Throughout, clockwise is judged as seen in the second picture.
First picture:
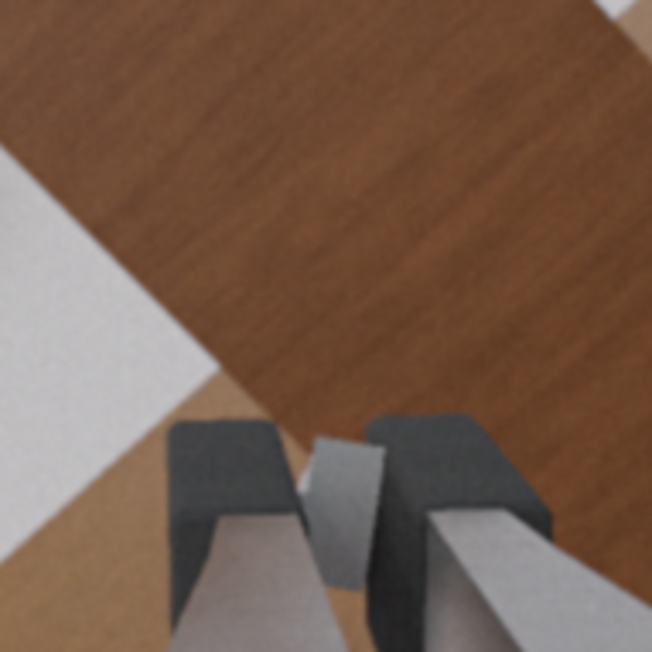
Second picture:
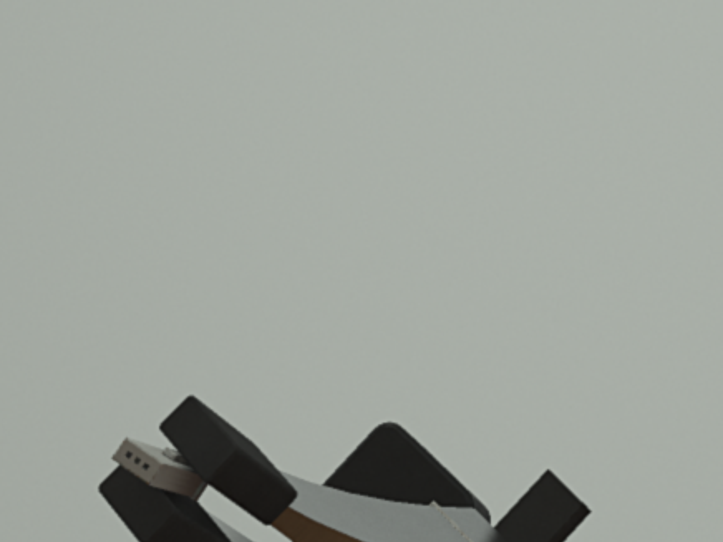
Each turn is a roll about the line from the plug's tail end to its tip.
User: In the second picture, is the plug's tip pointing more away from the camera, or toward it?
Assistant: Toward
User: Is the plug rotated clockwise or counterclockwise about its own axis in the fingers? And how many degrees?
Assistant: Counterclockwise, 11.1°
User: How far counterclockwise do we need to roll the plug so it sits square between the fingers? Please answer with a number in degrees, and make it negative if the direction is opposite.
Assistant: -11.1
